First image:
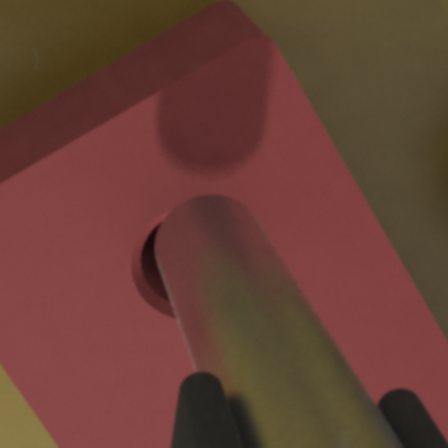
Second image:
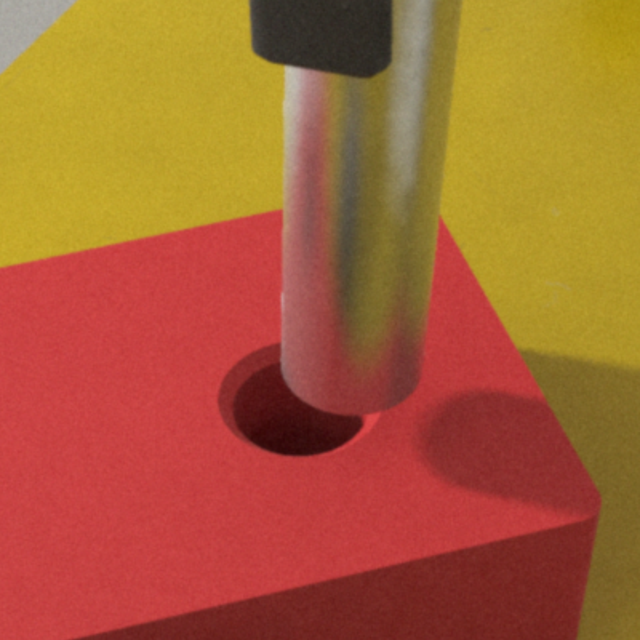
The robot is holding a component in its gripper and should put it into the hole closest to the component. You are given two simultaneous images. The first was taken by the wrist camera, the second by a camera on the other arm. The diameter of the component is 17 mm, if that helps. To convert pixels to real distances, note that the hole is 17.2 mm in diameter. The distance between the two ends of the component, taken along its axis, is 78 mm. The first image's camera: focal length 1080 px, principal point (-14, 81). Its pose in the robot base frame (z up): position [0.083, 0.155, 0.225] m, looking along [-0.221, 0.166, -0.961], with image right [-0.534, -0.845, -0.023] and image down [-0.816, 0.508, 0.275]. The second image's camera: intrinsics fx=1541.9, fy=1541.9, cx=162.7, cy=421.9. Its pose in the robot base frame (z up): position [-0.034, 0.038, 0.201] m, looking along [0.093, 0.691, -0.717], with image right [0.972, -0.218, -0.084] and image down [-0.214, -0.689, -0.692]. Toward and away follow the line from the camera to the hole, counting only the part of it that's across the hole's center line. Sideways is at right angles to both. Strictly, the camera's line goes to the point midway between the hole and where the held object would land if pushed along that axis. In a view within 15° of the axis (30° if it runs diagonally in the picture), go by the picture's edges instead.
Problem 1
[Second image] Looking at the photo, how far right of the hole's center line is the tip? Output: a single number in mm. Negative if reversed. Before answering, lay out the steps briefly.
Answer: Tip at (351, 363), hole at (300, 396)
Gap along the axis ≈ 8.0 mm
Pushed straight in, it lands at (351, 410)
Its miss has a component of 51.0 px right
Scale that way ≈ 8.05 px/mm
Offset = 51.0 / 8.05 = 6.3 mm
Answer: 6.3

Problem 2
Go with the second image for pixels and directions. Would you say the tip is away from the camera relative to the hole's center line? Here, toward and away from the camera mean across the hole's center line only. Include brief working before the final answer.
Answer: The second image: tip at (351, 363), hole at (300, 396)
The first image: tip at (209, 246), hole at (194, 263)
Let g be the gap along the axis, d the offset away from the second image's camera, and s the offset to the right in the second image
s ≈ 6.3 mm
In the second image it looks 3.8 mm out along the axis: 0.7 g + 0.71 d - 0.02 s = 3.8
In the first image it looks 3.1 mm across the axis (right is positive): -1.0 d + 0.09 s = 3.1
Solving: g = 8.2 mm, d = -2.5 mm
Answer: no

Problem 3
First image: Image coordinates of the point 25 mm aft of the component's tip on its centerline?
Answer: (244, 318)

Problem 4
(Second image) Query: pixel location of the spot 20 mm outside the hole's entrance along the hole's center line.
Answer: (296, 275)

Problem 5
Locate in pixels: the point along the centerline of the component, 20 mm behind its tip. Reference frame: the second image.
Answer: (359, 236)

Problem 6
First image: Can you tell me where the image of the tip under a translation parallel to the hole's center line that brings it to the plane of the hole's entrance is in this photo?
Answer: (200, 225)
